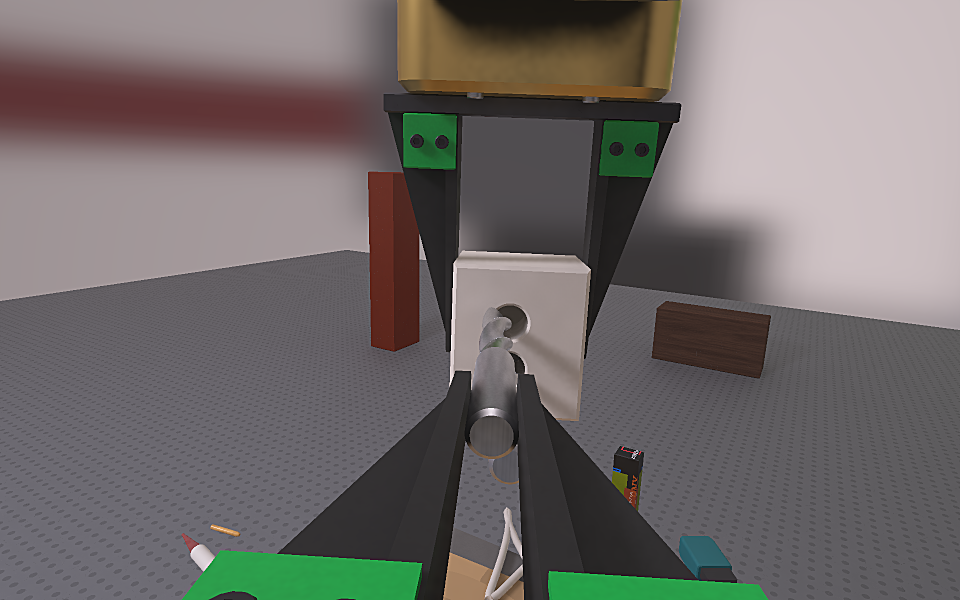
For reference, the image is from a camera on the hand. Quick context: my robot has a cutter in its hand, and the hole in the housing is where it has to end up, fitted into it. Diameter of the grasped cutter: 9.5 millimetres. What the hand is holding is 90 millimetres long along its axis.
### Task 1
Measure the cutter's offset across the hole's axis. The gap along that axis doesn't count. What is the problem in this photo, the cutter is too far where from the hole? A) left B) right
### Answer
A
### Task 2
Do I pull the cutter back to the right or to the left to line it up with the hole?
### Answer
right
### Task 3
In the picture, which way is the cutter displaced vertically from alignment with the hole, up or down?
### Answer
Up
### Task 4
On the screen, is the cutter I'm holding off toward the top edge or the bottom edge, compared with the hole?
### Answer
top
